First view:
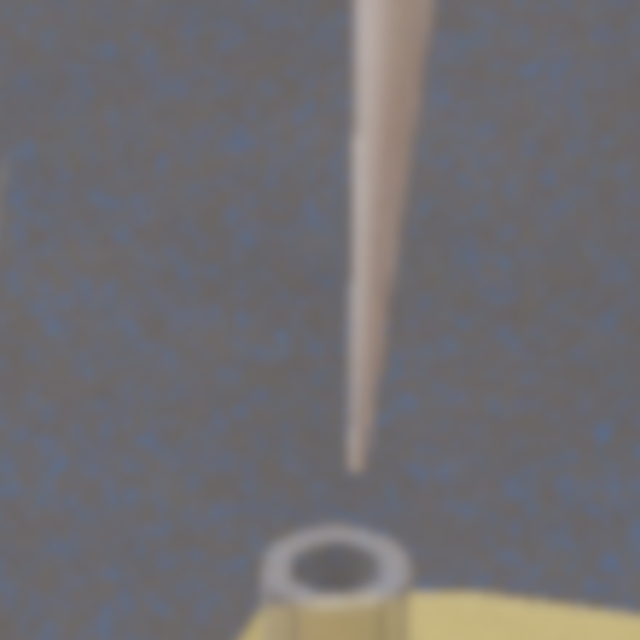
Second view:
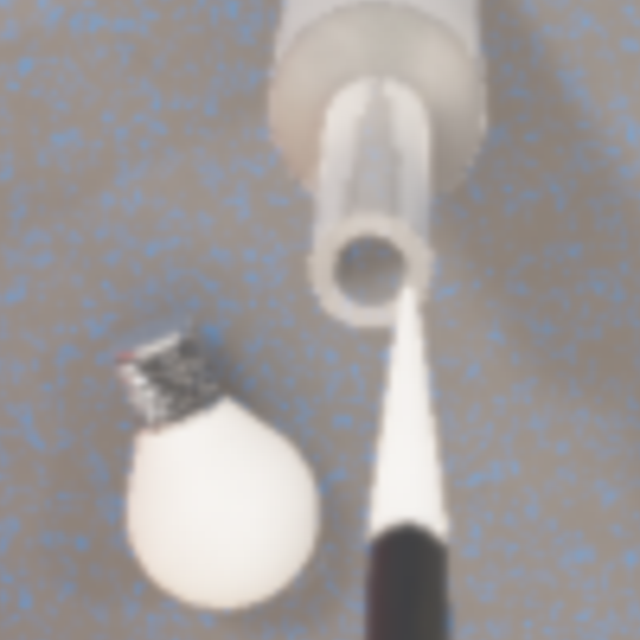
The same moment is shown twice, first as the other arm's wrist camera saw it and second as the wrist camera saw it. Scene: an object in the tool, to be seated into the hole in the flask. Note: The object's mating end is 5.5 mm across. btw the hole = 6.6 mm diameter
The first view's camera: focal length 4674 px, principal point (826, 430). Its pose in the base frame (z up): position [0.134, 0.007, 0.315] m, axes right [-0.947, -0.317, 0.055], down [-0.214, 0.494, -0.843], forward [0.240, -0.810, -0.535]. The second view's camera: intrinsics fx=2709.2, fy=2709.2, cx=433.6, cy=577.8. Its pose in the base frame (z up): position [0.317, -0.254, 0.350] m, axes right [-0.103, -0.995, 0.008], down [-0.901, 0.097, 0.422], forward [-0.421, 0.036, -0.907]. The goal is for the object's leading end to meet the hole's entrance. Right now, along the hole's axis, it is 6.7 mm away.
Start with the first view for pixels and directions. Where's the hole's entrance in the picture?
(336, 567)
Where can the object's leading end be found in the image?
(357, 466)
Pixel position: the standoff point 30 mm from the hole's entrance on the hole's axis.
(335, 196)
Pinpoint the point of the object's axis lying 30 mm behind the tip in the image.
(388, 98)
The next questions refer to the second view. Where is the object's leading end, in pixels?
(408, 295)
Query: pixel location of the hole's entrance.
(370, 271)
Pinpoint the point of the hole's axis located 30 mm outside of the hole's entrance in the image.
(365, 398)
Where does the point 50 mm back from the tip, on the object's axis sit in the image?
(407, 593)
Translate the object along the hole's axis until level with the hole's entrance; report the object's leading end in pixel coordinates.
(408, 269)
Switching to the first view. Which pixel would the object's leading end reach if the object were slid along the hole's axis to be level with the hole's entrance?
(357, 545)
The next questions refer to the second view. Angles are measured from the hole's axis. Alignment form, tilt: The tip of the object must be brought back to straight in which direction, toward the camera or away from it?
The tip must be brought back 4° away from the camera.
